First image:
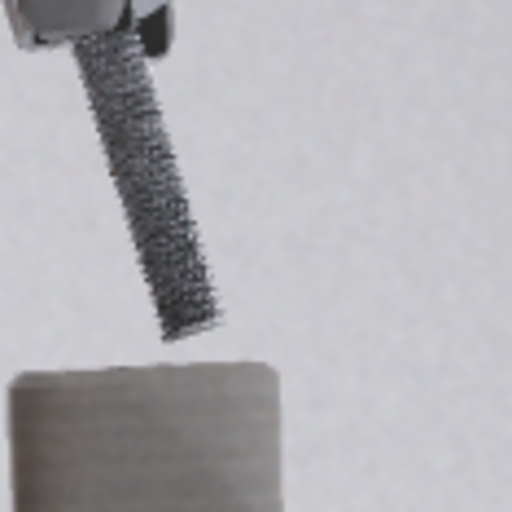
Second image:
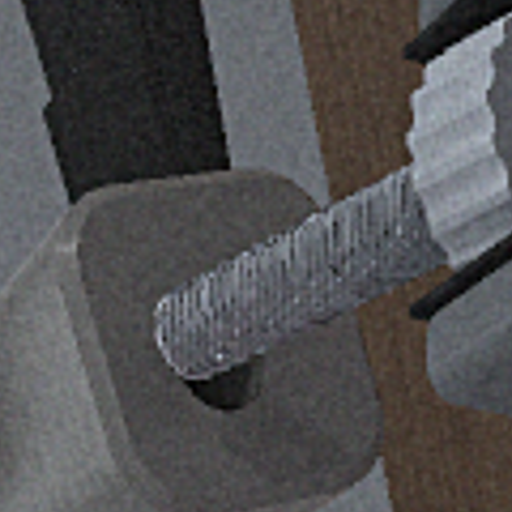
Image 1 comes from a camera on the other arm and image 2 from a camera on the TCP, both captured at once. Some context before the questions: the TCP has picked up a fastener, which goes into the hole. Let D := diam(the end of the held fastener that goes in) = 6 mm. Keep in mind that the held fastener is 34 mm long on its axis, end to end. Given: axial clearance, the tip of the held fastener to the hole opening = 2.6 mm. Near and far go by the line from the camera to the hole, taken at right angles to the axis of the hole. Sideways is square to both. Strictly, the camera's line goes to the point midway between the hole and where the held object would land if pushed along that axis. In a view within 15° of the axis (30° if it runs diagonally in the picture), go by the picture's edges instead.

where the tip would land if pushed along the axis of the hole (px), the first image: [195, 363]
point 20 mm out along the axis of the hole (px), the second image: [361, 235]
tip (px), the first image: [194, 332]

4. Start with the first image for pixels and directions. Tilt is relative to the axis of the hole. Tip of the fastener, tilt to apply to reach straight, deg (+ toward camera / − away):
-3°

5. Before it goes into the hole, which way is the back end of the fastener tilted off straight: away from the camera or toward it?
The back end is tilted 3° away from the camera.
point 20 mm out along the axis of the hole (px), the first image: [144, 125]
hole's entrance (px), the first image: [152, 365]
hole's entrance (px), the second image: [221, 361]

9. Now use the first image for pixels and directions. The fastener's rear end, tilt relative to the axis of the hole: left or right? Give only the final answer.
left
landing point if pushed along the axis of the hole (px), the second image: [170, 351]
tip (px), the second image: [186, 336]

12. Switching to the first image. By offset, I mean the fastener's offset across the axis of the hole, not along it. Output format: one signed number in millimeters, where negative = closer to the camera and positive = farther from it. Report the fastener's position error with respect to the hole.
-0.8

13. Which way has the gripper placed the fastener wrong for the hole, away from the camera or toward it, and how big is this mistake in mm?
Toward the camera, 0.8 mm.
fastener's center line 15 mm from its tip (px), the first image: [142, 161]
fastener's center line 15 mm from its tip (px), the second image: [343, 257]
